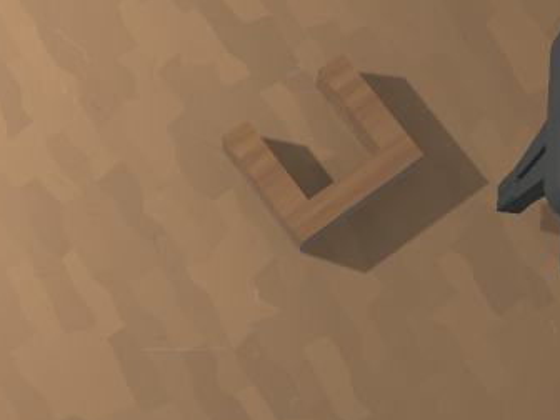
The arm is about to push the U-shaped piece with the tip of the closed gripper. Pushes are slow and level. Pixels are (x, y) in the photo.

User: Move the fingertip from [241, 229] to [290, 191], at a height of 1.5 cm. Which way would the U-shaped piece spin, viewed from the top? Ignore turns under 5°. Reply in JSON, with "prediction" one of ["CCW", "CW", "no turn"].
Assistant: {"prediction": "no turn"}
